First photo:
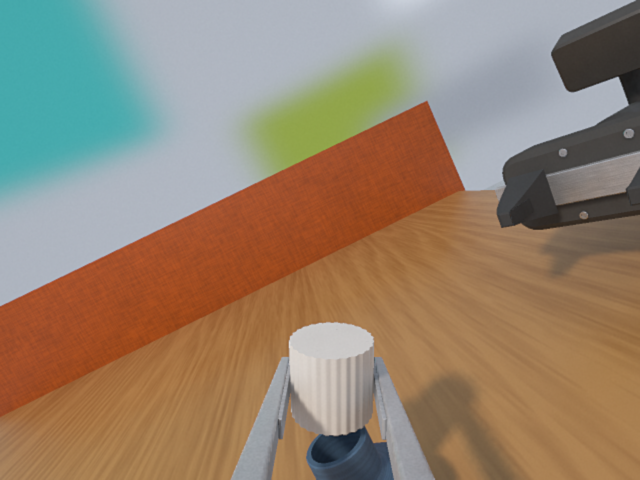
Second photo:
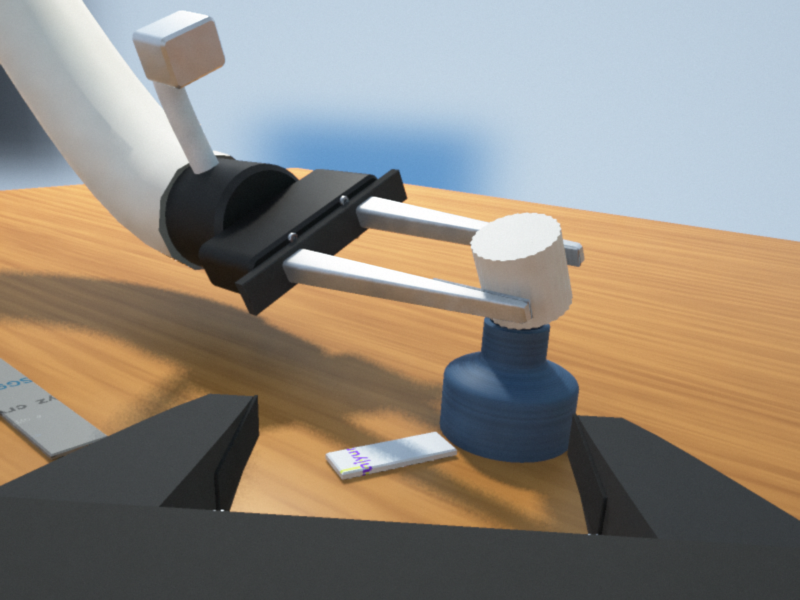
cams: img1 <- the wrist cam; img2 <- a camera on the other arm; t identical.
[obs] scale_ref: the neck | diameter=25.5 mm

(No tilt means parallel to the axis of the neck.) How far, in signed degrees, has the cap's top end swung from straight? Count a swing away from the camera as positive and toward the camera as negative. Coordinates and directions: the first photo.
-10°

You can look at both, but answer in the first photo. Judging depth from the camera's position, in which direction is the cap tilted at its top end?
Toward the camera's position

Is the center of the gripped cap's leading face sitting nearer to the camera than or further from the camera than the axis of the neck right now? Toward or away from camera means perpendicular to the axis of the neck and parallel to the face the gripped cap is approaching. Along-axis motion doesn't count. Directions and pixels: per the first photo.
further

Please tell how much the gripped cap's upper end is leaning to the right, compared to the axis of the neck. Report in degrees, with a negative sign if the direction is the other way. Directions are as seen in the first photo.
+23

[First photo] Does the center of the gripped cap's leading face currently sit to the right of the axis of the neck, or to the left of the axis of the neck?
right

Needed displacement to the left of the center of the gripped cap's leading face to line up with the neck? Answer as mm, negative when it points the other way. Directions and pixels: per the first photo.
+4.5
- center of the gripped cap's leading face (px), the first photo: [331, 409]
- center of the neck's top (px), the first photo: [335, 442]
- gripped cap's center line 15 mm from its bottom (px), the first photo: [331, 374]
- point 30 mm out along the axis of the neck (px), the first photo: [301, 375]
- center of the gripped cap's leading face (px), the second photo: [529, 302]
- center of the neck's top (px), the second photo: [517, 321]
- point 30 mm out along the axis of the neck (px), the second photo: [525, 245]
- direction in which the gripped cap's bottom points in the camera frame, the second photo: [0.27, 0.80, 0.53]
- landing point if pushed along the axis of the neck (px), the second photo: [526, 327]
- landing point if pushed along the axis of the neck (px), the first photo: [342, 429]
